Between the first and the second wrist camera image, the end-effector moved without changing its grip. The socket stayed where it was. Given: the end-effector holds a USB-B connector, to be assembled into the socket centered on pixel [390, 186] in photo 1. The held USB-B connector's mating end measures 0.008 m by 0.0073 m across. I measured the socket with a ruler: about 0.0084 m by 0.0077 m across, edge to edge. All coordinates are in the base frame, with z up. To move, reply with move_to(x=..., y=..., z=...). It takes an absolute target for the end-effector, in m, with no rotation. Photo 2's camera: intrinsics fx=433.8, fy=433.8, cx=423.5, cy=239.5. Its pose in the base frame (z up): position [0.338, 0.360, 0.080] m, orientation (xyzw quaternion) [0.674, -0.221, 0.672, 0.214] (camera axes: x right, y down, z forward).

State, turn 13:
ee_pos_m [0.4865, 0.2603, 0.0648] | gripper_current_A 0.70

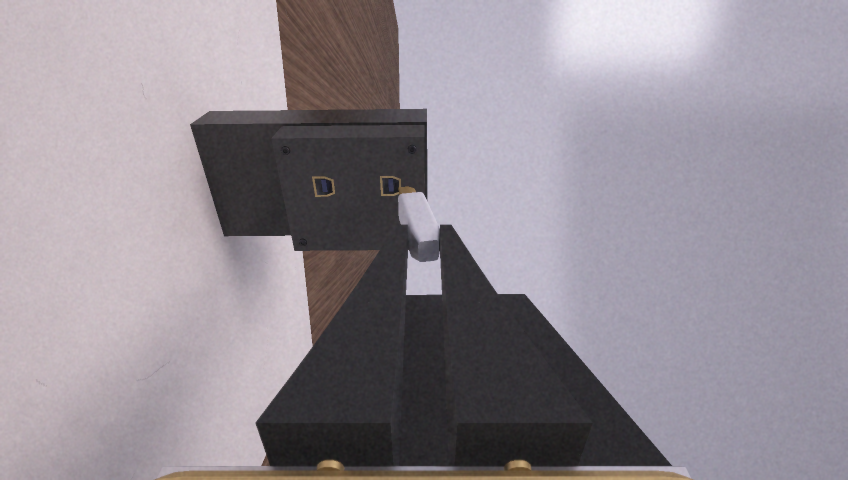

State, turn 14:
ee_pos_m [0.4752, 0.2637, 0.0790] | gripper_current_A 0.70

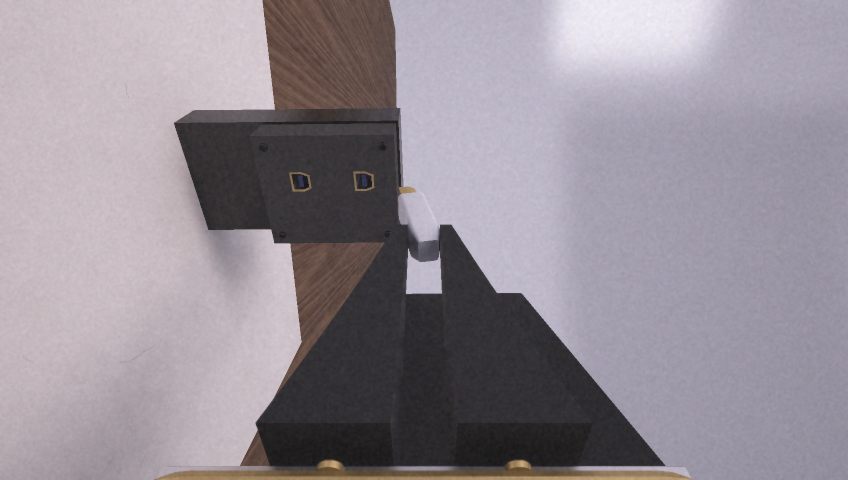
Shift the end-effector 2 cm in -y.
move_to(x=0.4752, y=0.2437, z=0.0790)

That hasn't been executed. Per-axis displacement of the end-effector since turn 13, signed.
[-0.0113, 0.0034, 0.0142]

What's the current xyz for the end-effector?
[0.4752, 0.2637, 0.0790]

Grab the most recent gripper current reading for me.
0.70 A
